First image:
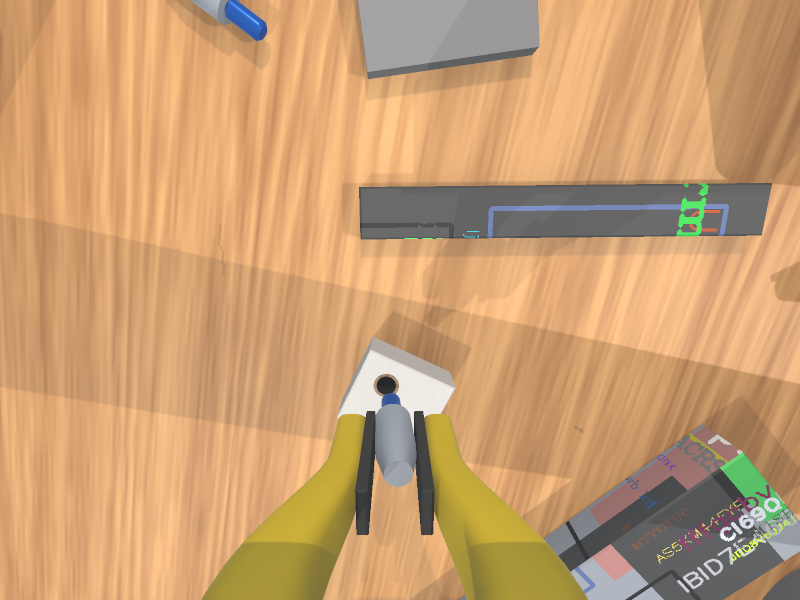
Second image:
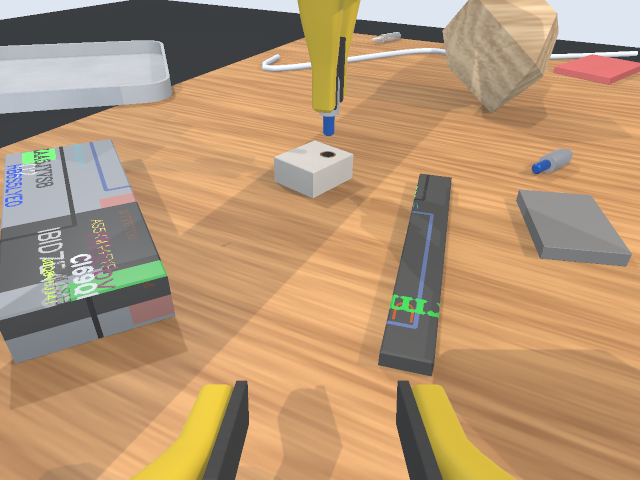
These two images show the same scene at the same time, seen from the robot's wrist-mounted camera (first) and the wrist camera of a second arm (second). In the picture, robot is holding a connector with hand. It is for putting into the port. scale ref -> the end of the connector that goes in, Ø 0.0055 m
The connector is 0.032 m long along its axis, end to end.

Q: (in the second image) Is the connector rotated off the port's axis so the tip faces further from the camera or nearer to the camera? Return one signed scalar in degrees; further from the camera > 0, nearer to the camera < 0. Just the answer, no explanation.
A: 3
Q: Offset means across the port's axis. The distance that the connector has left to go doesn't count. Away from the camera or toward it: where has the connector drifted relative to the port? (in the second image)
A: Toward it
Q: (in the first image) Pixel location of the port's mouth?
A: (386, 385)
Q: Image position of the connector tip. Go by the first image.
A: (390, 400)
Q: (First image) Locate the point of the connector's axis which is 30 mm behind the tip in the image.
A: (397, 466)
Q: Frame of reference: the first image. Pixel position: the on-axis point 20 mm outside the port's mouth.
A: (384, 418)
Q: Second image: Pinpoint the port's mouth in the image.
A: (327, 154)
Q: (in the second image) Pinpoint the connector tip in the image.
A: (328, 134)
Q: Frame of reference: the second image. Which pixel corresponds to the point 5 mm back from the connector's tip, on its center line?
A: (328, 124)
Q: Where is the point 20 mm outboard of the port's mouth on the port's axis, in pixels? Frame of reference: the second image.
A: (328, 115)
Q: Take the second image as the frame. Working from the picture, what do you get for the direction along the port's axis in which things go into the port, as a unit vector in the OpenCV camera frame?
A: [-0.02, 0.83, 0.55]
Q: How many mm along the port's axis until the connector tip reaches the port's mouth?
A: 11.0 mm
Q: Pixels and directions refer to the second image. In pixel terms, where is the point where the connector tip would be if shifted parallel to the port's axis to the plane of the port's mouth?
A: (328, 155)
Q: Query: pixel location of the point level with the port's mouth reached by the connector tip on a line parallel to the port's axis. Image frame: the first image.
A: (391, 383)
